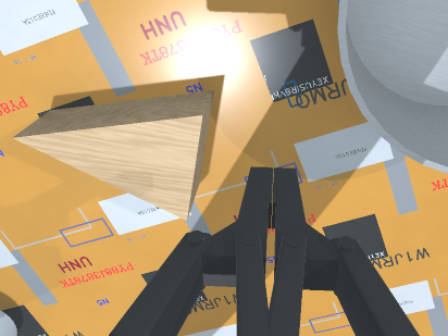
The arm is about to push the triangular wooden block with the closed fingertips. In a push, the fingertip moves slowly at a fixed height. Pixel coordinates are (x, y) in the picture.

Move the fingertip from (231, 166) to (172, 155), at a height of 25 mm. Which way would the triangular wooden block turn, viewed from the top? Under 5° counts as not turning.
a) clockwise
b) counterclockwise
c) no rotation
c
